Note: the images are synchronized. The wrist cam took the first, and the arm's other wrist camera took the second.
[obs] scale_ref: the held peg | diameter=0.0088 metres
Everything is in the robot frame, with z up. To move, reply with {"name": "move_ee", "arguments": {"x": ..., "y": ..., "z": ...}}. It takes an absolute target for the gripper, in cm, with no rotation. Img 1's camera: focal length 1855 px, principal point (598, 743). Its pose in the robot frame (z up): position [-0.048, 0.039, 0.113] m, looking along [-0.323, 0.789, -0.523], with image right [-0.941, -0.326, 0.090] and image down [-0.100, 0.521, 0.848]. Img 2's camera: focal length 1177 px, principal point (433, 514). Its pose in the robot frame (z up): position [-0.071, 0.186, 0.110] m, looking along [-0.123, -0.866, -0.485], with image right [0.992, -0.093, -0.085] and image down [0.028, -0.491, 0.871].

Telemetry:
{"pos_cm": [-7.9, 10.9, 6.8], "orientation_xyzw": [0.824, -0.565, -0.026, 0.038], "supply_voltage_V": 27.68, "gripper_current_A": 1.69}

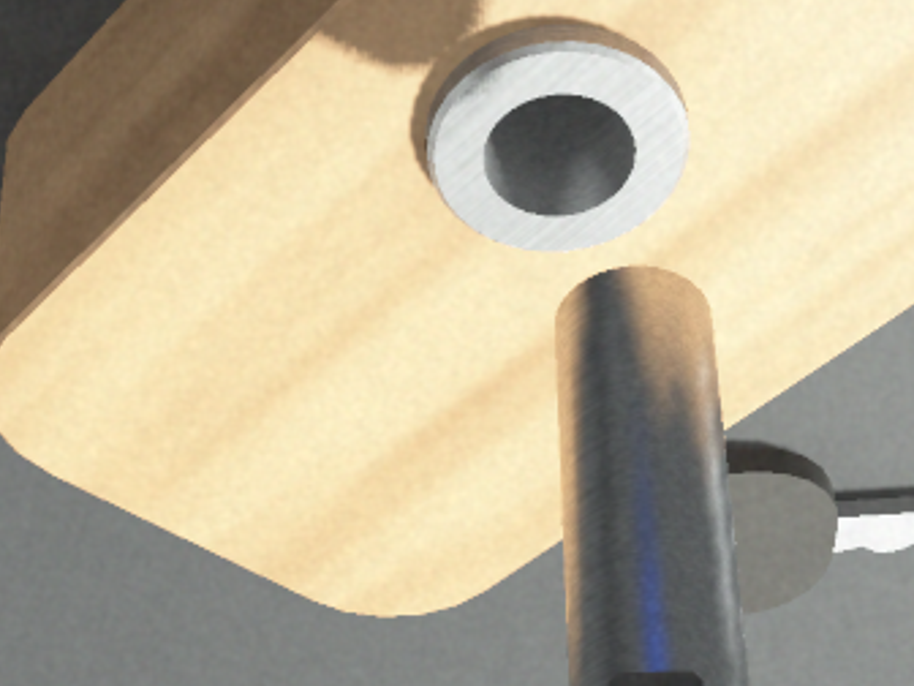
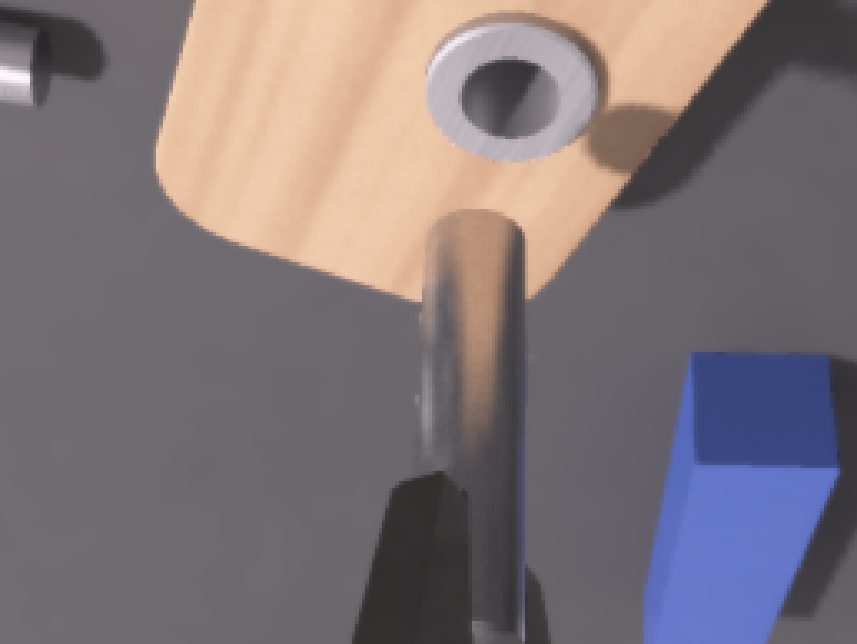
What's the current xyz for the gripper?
[-7.9, 10.9, 6.8]
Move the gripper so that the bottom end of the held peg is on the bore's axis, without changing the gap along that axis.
{"name": "move_ee", "arguments": {"x": -7.7, "y": 11.1, "z": 6.8}}
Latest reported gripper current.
1.69 A
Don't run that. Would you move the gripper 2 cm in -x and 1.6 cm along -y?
{"name": "move_ee", "arguments": {"x": -9.9, "y": 9.3, "z": 6.8}}
